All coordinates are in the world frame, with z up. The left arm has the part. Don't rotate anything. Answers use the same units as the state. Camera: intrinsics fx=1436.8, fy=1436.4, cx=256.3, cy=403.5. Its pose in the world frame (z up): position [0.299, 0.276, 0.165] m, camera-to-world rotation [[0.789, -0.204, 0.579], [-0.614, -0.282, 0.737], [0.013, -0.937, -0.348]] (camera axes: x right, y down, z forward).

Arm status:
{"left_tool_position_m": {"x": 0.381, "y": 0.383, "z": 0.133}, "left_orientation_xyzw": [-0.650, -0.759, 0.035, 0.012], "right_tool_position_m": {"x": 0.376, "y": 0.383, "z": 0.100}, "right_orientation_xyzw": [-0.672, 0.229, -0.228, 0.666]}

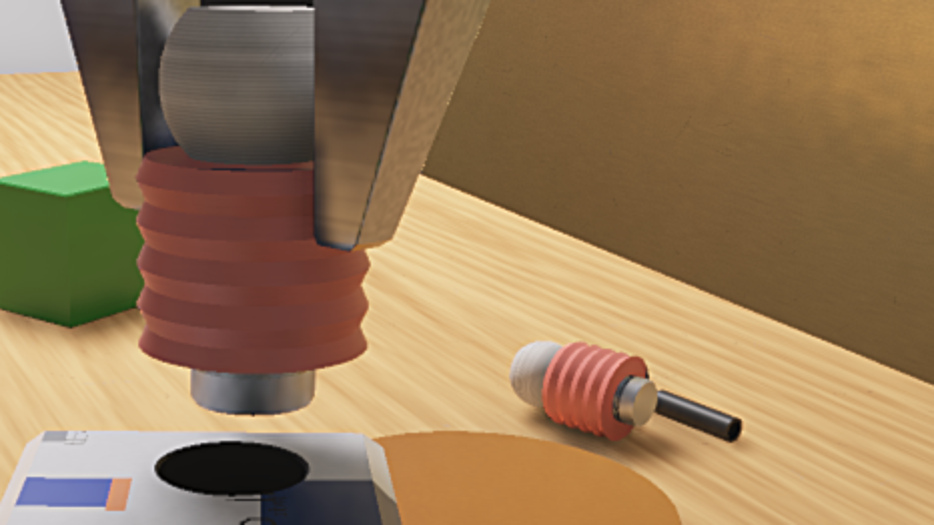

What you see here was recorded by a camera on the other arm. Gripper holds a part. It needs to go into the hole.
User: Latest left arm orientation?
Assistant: [-0.650, -0.759, 0.035, 0.012]
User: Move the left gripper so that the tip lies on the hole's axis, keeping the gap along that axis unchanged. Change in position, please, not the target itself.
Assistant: {"x": -0.006, "y": -0.005, "z": 0.000}
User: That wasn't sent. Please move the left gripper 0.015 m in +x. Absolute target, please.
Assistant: {"x": 0.396, "y": 0.383, "z": 0.133}
